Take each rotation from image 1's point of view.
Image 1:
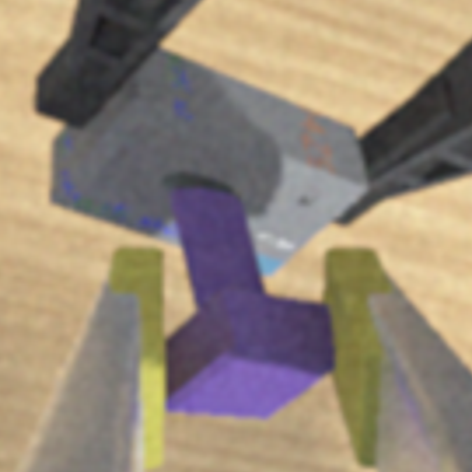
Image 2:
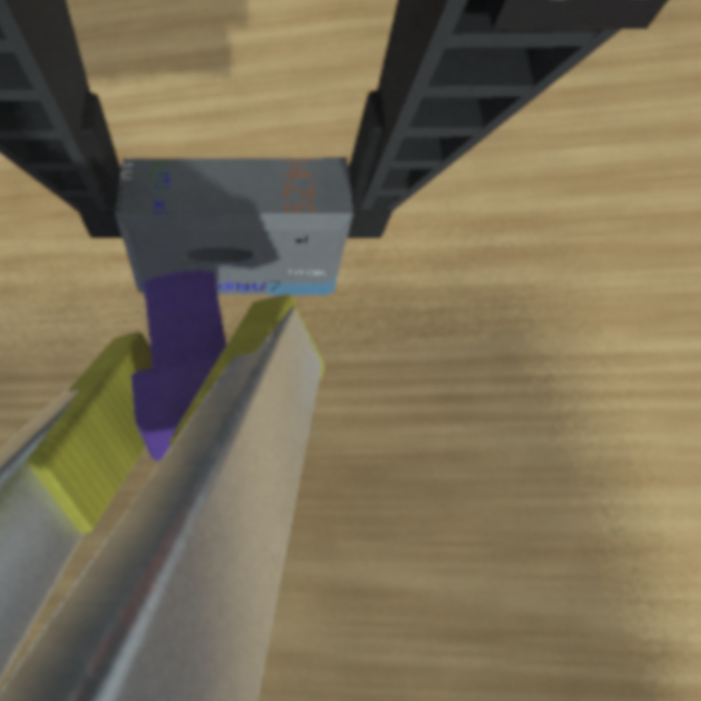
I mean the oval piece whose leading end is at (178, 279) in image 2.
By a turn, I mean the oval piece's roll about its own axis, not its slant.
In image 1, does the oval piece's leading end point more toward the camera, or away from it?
away
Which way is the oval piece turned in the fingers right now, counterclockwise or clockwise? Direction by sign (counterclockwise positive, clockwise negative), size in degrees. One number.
-32
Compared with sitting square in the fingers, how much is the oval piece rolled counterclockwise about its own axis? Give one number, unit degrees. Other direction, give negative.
-32
